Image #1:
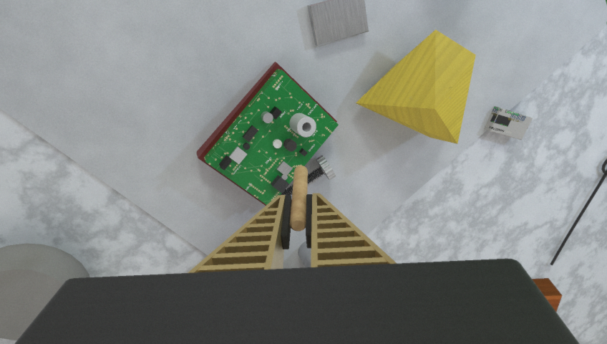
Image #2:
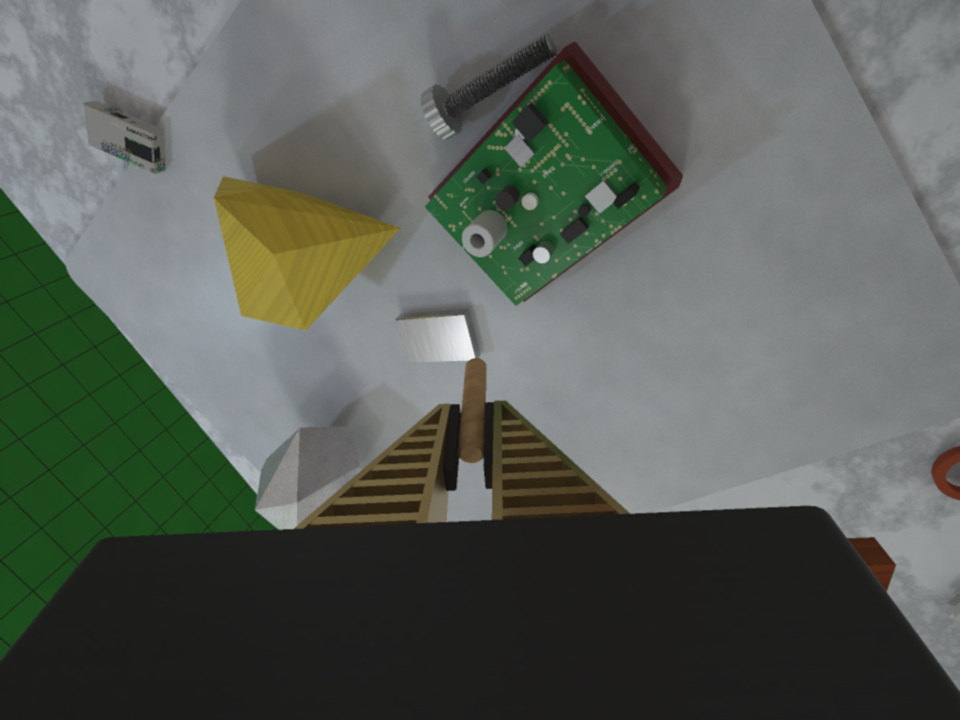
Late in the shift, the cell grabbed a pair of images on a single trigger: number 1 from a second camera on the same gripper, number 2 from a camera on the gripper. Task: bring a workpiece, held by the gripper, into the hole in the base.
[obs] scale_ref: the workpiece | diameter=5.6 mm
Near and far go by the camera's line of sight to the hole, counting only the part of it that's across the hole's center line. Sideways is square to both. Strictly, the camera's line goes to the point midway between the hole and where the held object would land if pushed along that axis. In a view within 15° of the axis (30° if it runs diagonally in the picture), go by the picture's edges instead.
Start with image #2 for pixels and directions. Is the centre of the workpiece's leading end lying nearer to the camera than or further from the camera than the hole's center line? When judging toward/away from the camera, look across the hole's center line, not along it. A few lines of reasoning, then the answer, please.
Image #2: leading end at [476, 366], hole at [477, 241]
Image #1: leading end at [301, 170], hole at [306, 127]
Let g be the gap along the axis, d the offset away from image #2's camera, and s the offset to the right in image #2
s ≈ 24.3 mm
In image #2 it looks 23.0 mm out along the axis: 0.55 g + 0.83 d - 0.08 s = 23.0
In image #1 it looks 17.1 mm across the axis (down is positive): -1.0 d - 0.05 s = 17.1
Solving: g = 73.0 mm, d = -18.3 mm
=> Nearer
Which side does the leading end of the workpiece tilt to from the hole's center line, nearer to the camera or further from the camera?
Further
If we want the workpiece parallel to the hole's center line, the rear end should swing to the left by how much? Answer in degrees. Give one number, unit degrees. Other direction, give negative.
+12
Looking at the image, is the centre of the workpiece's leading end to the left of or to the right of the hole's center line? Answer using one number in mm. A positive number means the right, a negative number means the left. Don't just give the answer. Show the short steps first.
Leading end at [476, 366], hole at [477, 241]
Gap along the axis ≈ 73.2 mm
Pushed straight in, it lands at [555, 251]
Its miss has a component of 66.8 px to the right
Scale that way ≈ 2.75 px/mm
Offset = 66.8 / 2.75 = 24.3 mm
=> +24.3
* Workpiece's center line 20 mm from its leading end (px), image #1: [299, 196]
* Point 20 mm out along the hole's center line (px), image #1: [319, 134]
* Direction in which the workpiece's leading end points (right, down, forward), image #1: [0.02, -0.46, 0.89]
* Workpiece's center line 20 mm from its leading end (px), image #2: [473, 406]
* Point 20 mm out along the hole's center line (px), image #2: [454, 264]
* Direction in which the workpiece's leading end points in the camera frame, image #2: [0.02, -0.46, 0.89]
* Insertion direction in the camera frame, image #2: [0.38, -0.55, 0.74]
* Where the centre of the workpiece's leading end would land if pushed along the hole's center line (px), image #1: [259, 133]
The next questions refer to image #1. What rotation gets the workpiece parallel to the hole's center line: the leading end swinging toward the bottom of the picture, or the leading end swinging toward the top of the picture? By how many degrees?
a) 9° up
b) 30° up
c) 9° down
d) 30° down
c
